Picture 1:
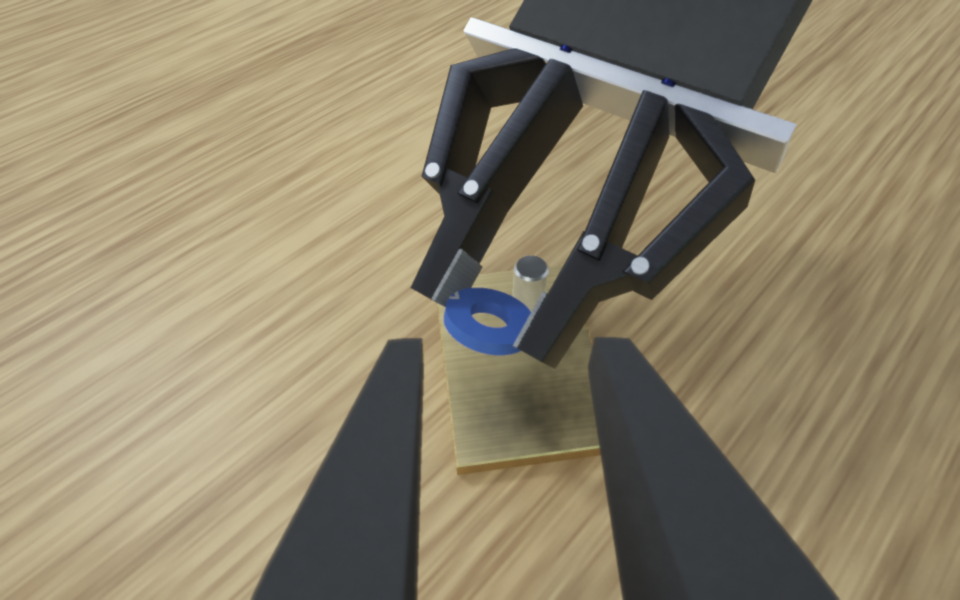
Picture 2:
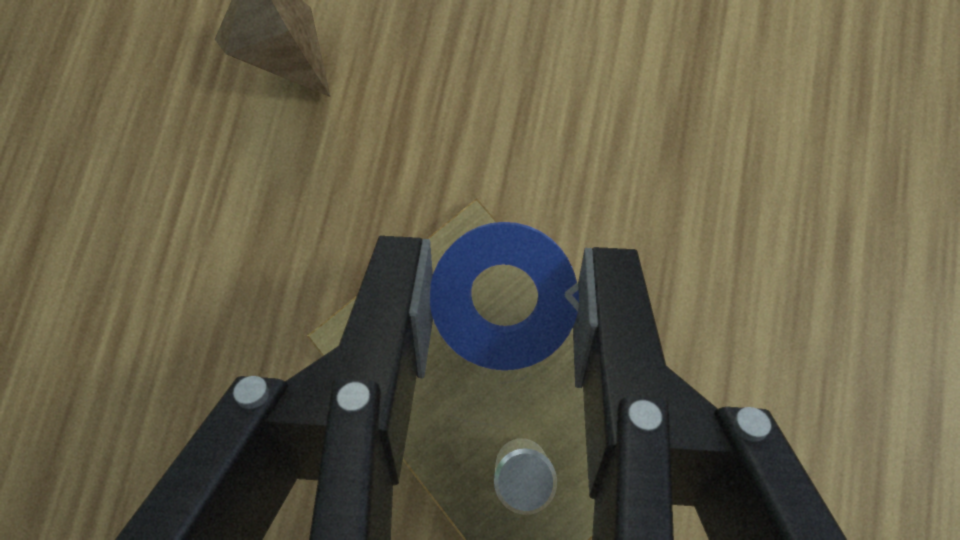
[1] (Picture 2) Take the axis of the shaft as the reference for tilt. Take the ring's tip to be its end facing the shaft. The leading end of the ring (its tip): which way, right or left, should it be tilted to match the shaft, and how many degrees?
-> Left, 3°
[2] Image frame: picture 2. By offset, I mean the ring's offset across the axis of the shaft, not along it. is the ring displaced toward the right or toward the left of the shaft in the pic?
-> toward the left
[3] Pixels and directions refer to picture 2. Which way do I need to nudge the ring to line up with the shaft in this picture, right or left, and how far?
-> Right, 4.0 mm
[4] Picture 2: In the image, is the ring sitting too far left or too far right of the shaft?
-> Left
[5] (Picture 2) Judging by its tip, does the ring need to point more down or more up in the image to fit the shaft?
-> down
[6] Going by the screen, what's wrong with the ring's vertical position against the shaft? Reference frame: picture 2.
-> It's high
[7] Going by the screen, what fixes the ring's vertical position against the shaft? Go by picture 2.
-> Bring it lower
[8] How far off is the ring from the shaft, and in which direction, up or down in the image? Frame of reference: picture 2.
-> 37.0 mm up
